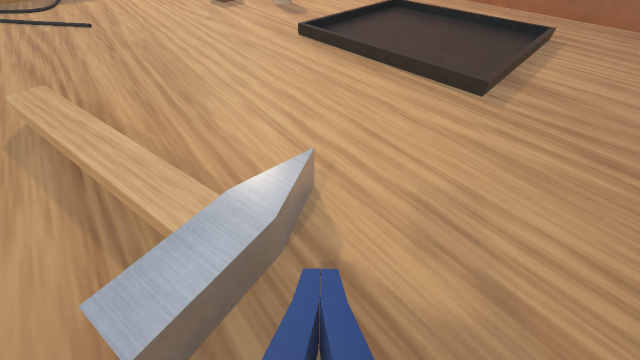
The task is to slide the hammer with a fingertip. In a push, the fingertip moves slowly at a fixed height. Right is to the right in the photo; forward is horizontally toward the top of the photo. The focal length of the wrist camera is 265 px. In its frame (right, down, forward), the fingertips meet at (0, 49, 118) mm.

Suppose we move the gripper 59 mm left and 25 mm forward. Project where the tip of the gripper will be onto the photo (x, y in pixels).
(205, 239)

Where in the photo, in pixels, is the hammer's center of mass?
(207, 234)

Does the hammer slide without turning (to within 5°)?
Yes
